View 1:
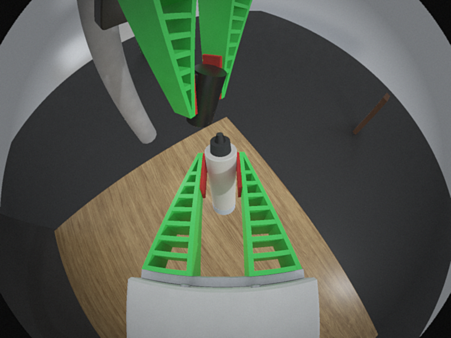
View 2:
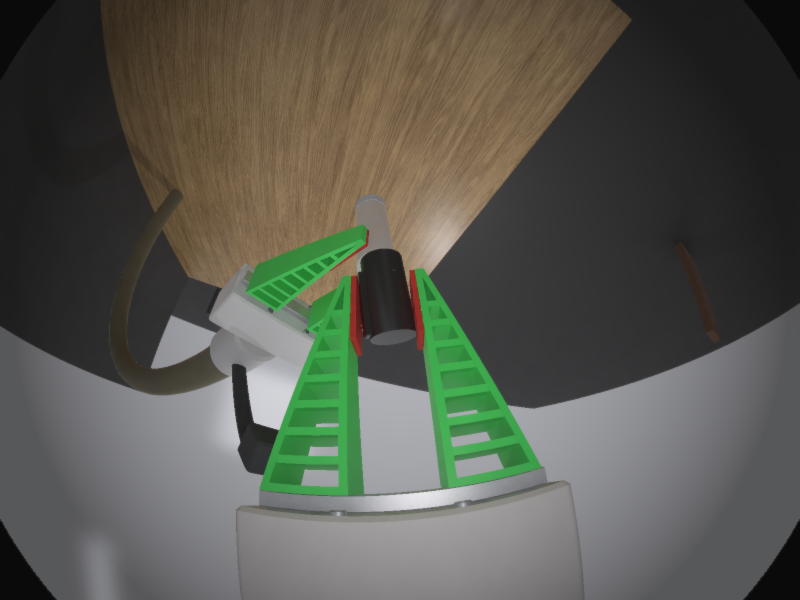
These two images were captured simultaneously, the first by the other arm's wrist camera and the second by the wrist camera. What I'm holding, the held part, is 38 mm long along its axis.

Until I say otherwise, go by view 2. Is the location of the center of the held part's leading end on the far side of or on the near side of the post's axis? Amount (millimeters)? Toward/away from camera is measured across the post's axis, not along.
near side, 19.7 mm
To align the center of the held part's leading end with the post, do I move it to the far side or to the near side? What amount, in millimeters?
far side, 19.7 mm
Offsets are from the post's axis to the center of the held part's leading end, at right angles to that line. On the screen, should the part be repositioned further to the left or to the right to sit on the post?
It should be repositioned further to the left.
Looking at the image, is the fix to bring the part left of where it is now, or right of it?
The fix is to bring it left.
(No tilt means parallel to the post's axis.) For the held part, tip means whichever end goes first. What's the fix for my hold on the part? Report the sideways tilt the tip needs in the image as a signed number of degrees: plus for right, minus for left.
2°
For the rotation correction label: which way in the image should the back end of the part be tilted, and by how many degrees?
Left, 2°
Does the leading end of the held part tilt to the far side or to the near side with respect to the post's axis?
near side
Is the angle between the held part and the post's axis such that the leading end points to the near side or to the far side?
near side
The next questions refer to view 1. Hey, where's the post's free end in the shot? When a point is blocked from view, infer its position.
(219, 134)
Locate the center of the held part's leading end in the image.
(199, 118)
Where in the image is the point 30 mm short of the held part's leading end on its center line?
(207, 81)
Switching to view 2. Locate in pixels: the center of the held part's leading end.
(381, 260)
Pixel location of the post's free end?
(378, 283)
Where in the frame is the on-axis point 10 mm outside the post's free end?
(380, 297)
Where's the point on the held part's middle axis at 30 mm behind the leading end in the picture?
(390, 319)
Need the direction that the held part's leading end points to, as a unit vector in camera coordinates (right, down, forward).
[-0.17, -0.90, 0.41]
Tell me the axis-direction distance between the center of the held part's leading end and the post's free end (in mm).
5.3 mm
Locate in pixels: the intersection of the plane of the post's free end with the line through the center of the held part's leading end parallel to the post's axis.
(380, 253)
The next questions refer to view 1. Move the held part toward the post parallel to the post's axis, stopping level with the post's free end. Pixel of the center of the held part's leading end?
(200, 125)
